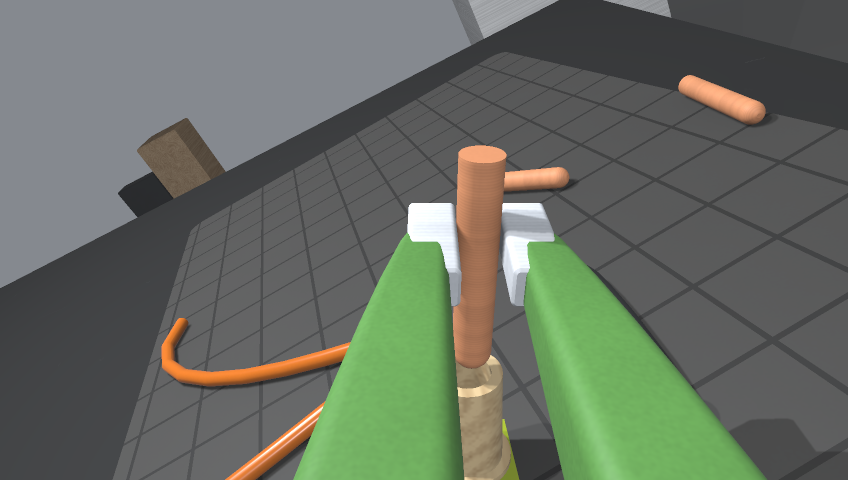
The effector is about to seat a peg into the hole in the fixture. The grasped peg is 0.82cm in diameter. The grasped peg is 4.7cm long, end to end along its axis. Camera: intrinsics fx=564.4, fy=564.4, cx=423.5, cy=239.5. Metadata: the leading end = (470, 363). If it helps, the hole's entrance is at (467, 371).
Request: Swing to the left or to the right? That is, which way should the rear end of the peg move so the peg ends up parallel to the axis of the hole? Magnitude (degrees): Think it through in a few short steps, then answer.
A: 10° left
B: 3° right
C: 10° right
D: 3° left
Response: Leading end at (470, 363)
30 mm back along its center line: (477, 241)
If it were straight, that would be at (467, 240)
The difference has a component of 9.9 px to the right
At about 5.38 px/mm, that's 9.9 / 5.38 = 1.8 mm
Its rear end leans asin(1.8 / 30) = 3° that way, so its leading end points to the left
Answer: D
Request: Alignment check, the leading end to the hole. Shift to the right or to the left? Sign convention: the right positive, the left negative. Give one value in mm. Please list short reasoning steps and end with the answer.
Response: Leading end at (470, 363), hole at (467, 371)
Gap along the axis ≈ 2.2 mm
Pushed straight in, it lands at (471, 371)
Its miss has a component of 3.4 px to the right
Scale that way ≈ 4.67 px/mm
Offset = 3.4 / 4.67 = 0.7 mm
Answer: -0.7
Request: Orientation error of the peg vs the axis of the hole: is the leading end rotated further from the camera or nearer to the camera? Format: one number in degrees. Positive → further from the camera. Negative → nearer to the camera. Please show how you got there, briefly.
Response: Leading end at (470, 363)
30 mm back along its center line: (477, 241)
If it were straight, that would be at (467, 240)
The difference has a component of 1.3 px nearer to the camera
At about 2.62 px/mm, that's 1.3 / 2.62 = 0.5 mm
Its rear end leans asin(0.5 / 30) = 1° that way, so its leading end points further from the camera
Answer: 1
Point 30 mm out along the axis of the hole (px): (464, 251)
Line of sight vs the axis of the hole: 48°
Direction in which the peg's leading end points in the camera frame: [0.00, 0.87, 0.50]
